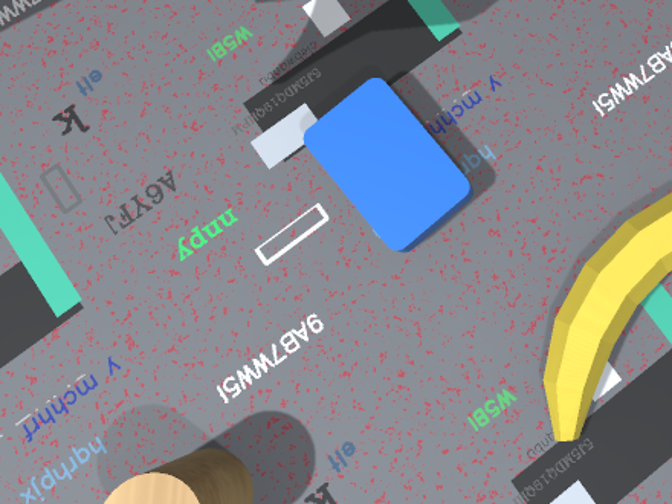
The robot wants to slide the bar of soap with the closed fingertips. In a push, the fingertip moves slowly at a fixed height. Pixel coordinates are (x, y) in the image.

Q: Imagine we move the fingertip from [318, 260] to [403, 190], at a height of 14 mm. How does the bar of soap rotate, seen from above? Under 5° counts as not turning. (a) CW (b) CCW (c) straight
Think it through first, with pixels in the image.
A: In the image, it goes mostly right.
The center of mass is at [390, 165].
The push's line passes below the center of mass.
Pushing right, below the center of mass, turns it counterclockwise.
Answer: b
